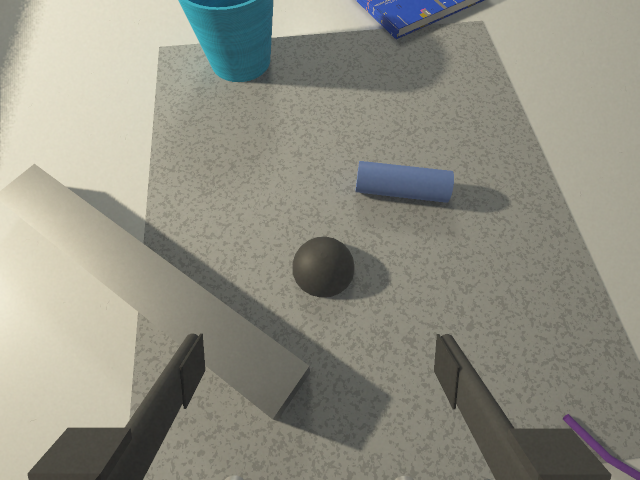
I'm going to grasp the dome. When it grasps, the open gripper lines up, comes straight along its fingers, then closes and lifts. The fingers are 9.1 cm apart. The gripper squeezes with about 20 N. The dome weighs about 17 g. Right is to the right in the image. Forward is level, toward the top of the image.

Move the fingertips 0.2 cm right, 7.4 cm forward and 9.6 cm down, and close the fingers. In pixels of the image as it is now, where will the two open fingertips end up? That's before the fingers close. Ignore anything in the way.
(256, 268) and (387, 269)

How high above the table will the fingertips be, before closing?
2.8 cm

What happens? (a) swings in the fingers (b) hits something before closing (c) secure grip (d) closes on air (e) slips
d

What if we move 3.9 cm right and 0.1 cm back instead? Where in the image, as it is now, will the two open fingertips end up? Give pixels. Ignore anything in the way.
(304, 355) and (535, 355)

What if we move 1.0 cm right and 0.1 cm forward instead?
(229, 350) and (459, 350)

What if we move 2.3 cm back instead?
(196, 414) and (442, 414)

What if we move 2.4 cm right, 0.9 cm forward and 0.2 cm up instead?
(265, 329) and (493, 329)

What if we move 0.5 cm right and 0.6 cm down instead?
(221, 354) and (444, 354)

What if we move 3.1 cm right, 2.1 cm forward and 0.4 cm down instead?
(286, 304) and (499, 304)

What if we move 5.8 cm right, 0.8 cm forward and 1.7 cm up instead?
(355, 321) and (603, 321)

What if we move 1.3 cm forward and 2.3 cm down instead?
(221, 331) and (418, 332)
